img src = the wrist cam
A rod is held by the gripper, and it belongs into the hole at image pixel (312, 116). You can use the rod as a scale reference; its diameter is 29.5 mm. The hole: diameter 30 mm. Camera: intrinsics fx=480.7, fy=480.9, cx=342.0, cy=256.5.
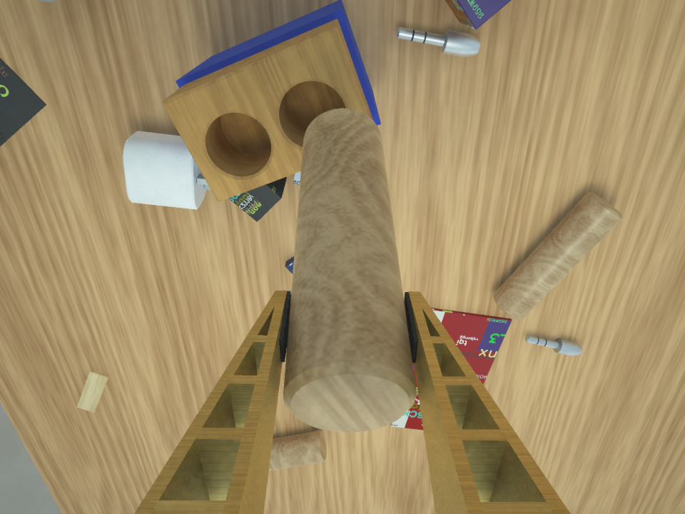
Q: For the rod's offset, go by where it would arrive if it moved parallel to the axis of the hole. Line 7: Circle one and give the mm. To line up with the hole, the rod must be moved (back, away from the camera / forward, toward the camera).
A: Back, away from the camera, 1.5 mm

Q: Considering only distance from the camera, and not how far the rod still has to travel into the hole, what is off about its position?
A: It is too close to the camera

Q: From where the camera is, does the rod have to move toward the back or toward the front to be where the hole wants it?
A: back

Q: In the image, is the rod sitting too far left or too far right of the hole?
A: Right

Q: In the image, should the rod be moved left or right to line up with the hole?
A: Left

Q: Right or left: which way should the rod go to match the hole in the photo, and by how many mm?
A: Left, 13.1 mm

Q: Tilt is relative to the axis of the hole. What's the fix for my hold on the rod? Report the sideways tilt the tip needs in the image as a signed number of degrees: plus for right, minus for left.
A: 2°

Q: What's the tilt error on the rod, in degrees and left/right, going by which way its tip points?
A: 2° left

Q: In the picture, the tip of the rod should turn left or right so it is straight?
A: right

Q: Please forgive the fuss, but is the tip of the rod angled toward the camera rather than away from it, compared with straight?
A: Yes

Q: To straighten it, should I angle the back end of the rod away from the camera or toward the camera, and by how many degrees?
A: Toward the camera, 14 degrees
